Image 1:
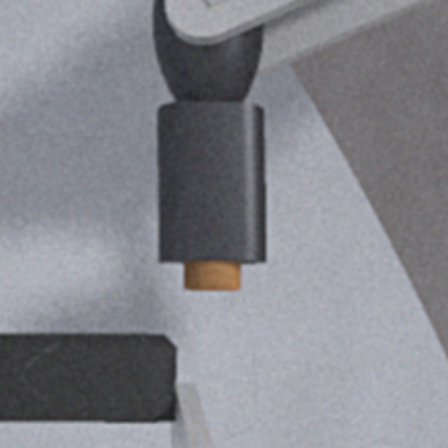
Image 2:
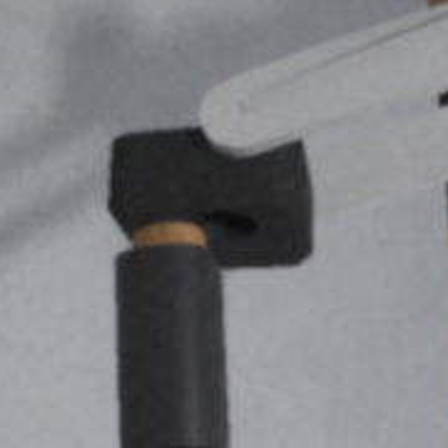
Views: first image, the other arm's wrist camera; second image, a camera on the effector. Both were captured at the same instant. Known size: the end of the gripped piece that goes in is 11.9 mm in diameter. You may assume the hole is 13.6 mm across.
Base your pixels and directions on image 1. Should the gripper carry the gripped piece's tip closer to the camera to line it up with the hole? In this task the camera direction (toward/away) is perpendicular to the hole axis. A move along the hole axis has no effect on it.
yes
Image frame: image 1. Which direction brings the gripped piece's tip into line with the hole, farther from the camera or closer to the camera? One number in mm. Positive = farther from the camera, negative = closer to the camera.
-7
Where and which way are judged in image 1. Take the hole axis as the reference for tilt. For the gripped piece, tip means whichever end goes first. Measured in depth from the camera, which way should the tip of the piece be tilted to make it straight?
Toward the camera
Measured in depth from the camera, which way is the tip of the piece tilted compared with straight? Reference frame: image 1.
Away from the camera
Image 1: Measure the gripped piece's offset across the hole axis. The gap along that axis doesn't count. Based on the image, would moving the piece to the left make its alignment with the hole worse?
No
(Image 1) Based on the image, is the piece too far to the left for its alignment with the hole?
No
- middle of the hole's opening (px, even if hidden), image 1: (118, 335)
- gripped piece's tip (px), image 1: (212, 290)
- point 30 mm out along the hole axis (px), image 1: (119, 186)
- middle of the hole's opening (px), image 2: (222, 225)
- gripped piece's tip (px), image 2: (169, 235)
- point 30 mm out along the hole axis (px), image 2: (219, 380)
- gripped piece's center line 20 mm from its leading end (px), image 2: (173, 350)
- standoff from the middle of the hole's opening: 10 mm
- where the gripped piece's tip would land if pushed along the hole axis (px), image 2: (171, 184)
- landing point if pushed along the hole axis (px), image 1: (212, 337)
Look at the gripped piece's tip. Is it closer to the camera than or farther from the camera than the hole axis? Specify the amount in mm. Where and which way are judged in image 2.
18 mm closer
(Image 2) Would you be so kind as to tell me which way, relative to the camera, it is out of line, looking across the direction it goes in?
Toward the camera
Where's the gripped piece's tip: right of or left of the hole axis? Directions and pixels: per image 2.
left
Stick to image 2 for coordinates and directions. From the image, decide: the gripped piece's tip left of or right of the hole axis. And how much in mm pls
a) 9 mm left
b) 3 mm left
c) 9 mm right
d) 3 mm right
a
